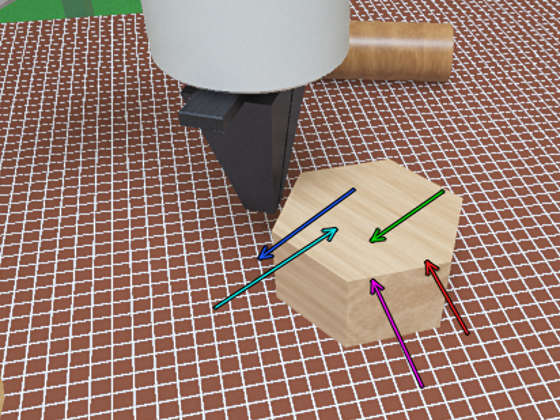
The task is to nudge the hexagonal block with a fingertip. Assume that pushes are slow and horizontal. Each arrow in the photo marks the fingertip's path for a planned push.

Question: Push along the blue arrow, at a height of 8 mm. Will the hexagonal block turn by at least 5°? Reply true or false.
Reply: true
